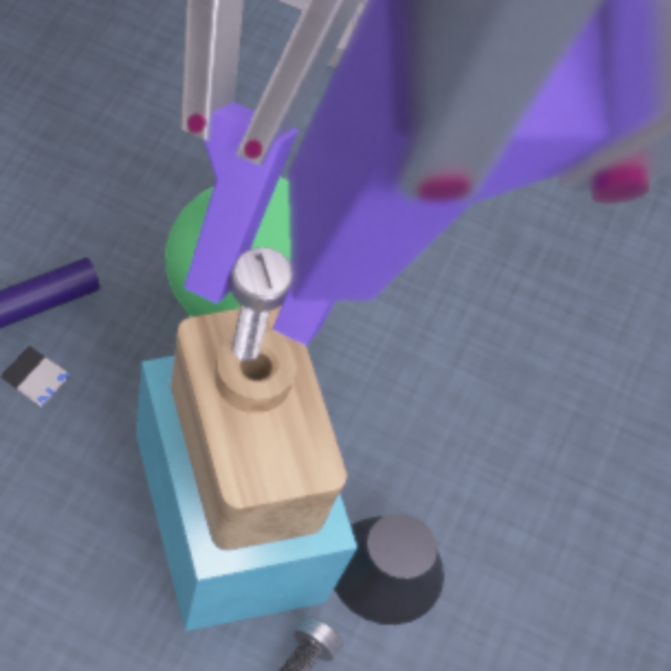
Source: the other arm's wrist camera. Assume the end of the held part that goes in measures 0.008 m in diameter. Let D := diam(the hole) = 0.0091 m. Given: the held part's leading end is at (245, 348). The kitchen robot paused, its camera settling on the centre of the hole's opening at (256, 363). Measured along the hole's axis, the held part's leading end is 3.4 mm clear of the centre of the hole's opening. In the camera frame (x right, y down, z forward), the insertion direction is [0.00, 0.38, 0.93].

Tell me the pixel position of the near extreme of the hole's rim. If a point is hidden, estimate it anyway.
(253, 377)
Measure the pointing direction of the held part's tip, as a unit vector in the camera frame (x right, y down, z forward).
[0.01, 0.37, 0.93]
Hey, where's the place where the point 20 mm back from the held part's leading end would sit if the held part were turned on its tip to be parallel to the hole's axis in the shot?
(254, 309)
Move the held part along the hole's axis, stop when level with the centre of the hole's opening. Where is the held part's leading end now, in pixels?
(244, 354)
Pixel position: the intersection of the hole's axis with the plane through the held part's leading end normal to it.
(258, 357)
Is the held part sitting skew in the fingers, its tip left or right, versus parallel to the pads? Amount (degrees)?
0°
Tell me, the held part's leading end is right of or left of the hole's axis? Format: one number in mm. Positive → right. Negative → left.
-4.0
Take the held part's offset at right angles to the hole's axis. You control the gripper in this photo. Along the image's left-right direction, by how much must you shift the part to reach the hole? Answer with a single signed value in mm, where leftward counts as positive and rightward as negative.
-4.0 mm
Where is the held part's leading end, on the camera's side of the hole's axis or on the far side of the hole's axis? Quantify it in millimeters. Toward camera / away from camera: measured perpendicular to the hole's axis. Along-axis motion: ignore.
1.9 mm to the far side
